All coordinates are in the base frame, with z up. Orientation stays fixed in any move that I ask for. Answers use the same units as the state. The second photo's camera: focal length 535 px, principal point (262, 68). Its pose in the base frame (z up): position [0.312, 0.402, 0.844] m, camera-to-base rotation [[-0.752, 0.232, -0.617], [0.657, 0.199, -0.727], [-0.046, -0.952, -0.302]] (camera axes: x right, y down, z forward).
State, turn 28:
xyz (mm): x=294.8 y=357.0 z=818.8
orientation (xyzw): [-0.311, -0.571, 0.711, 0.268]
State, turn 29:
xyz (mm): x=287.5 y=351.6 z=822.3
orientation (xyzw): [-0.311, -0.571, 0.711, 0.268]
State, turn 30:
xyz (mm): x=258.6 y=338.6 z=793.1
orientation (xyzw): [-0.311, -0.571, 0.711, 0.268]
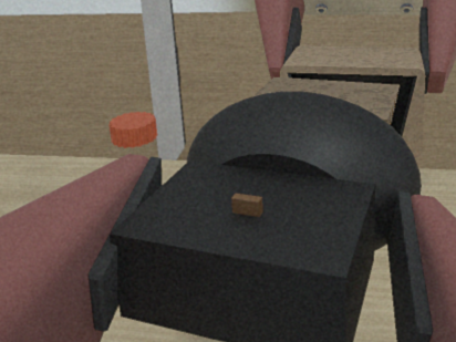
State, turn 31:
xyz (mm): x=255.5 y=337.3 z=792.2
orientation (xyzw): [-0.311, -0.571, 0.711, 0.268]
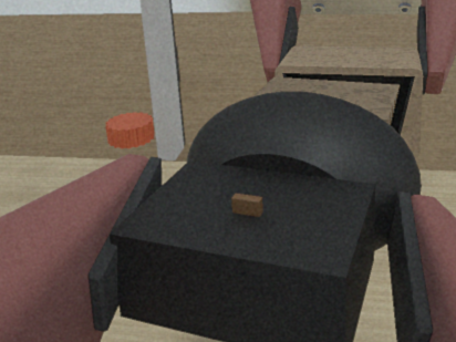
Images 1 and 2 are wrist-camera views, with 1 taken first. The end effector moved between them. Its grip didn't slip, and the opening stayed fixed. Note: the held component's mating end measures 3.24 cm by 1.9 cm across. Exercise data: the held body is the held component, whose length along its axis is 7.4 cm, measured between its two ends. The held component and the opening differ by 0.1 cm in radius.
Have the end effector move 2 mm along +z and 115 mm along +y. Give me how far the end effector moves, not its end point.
x=0.0 y=115.0 z=2.0

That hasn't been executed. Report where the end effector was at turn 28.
x=294.8 y=357.0 z=818.8
